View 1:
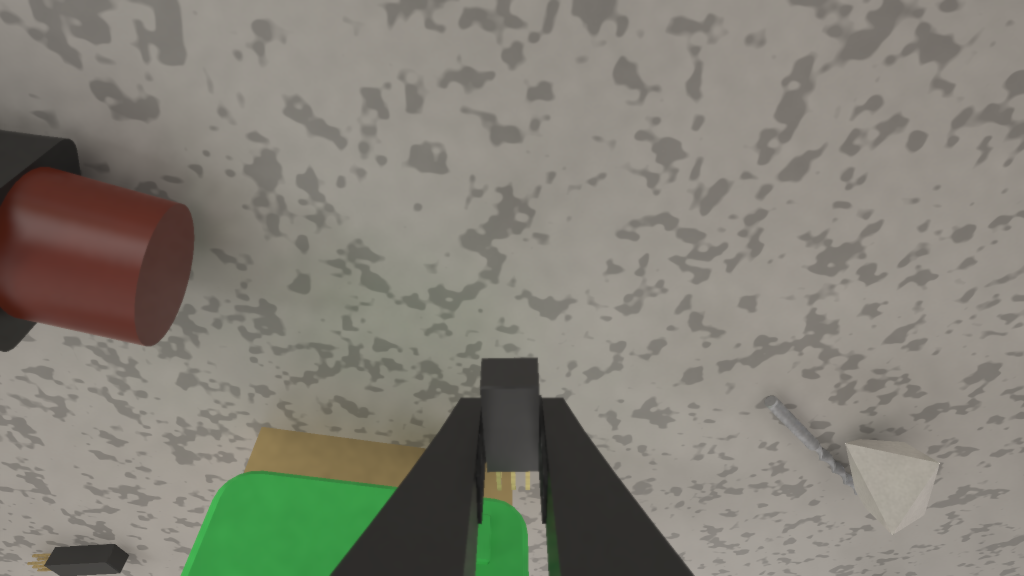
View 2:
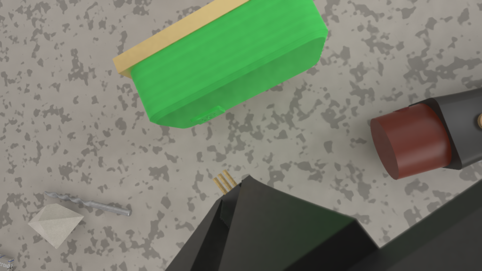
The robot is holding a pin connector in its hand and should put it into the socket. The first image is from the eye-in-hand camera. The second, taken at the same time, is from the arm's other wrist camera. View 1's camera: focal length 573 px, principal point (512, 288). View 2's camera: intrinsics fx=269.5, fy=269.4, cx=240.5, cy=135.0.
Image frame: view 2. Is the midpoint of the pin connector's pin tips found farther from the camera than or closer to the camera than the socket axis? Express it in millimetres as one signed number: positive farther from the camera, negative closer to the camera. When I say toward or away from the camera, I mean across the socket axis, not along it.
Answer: 1
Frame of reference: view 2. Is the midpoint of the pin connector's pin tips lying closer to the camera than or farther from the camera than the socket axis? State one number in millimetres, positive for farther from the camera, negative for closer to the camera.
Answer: 1
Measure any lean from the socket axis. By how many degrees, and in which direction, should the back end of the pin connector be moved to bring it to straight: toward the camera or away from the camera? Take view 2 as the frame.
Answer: 3°, away from the camera
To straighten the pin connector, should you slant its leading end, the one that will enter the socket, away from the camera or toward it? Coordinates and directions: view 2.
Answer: toward
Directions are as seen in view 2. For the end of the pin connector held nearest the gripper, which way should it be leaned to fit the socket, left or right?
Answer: left
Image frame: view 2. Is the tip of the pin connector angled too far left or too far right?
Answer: Too far left
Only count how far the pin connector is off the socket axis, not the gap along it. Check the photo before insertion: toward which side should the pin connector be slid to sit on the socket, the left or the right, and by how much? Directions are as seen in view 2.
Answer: The right, 6 mm
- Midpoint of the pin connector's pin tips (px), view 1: (513, 481)
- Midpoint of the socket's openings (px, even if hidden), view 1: (461, 533)
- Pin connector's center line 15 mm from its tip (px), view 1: (511, 431)
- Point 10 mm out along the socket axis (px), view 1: (470, 510)
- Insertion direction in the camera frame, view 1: [-0.23, 0.73, 0.64]
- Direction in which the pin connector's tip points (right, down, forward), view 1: [0.02, 0.77, 0.64]
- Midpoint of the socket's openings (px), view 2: (209, 117)
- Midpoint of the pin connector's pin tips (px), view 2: (219, 174)
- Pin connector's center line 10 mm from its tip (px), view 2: (234, 194)
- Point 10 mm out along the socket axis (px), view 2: (219, 139)
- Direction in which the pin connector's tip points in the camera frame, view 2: [-0.63, -0.77, 0.13]
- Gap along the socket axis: 22 mm
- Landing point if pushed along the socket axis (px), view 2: (196, 123)
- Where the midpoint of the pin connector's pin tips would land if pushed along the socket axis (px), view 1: (488, 537)
